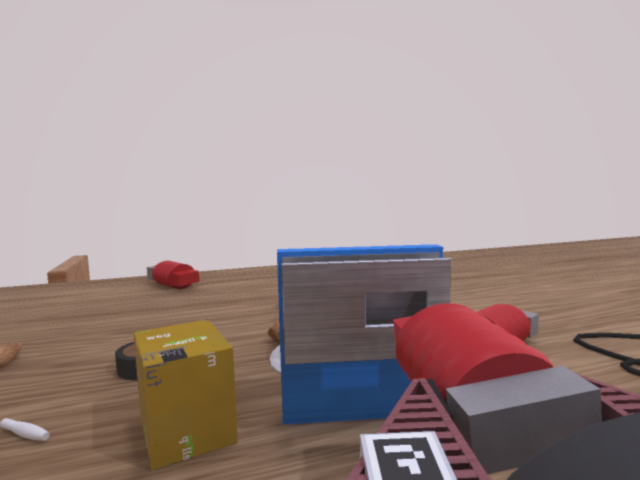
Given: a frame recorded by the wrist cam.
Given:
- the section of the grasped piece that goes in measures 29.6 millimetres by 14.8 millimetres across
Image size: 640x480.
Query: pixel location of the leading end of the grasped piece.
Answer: [426, 329]

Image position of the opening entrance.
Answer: [396, 308]

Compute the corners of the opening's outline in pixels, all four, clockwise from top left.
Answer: [366, 294], [427, 291], [426, 323], [366, 325]

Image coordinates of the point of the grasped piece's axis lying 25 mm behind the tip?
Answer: [451, 352]

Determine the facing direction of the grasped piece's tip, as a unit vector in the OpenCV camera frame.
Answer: [-0.11, -0.13, 0.99]

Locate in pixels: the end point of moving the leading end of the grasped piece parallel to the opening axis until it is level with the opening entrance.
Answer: [407, 308]

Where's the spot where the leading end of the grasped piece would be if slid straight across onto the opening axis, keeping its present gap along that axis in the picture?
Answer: [414, 329]

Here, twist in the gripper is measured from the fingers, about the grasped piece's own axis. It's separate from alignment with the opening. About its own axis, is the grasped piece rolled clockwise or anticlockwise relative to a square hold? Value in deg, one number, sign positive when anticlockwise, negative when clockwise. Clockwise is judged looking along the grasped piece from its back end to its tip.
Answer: 7

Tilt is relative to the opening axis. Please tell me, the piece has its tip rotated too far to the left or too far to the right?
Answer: Too far to the left.

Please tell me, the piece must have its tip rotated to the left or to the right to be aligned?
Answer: To the right.

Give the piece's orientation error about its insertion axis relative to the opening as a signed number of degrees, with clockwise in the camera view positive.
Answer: -7°

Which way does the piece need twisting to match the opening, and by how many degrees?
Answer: Clockwise, 7°

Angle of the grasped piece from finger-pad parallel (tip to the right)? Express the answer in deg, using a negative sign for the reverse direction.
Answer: -4

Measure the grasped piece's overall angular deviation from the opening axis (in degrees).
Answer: 2°

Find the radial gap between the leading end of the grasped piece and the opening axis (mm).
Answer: 5 mm
